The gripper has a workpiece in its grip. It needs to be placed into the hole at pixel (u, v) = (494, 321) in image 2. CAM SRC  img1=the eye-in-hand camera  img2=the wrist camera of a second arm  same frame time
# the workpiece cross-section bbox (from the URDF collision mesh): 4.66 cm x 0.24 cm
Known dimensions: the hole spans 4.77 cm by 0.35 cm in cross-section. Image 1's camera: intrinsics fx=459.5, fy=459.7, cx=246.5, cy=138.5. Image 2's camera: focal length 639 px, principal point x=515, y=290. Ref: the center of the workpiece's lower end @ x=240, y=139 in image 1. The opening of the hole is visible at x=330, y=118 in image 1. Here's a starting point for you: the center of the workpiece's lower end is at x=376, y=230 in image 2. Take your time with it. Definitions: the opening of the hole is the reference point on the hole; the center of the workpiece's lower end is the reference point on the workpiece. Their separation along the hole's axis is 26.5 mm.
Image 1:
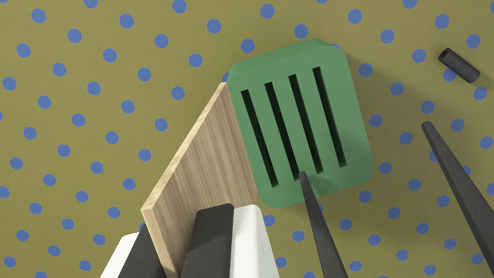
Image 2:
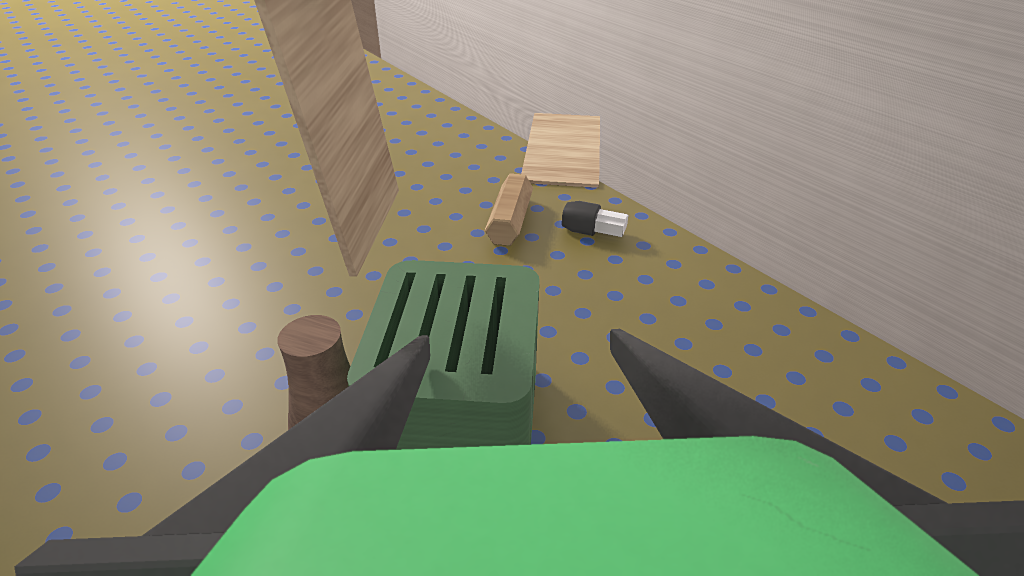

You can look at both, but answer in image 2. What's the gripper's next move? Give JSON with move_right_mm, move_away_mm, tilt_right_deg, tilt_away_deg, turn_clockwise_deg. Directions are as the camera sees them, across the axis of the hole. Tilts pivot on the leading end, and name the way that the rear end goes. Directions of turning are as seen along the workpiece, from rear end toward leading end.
{"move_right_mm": 35.1, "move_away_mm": -18.6, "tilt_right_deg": 6, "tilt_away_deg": 1, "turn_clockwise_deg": -3}
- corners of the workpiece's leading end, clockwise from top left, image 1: x=220, y=83, x=226, y=81, x=257, y=191, x=252, y=192
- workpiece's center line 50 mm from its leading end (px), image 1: x=222, y=198
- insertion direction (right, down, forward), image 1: [0.00, -0.28, 0.96]
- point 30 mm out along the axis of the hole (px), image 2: x=493, y=245
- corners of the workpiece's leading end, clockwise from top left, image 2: x=392, y=191, x=399, y=191, x=357, y=276, x=349, y=276
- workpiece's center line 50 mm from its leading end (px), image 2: x=331, y=76
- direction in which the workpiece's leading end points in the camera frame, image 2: [0.10, 0.76, 0.64]
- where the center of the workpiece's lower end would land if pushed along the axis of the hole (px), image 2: x=386, y=295
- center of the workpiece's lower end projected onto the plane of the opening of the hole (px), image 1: x=240, y=122
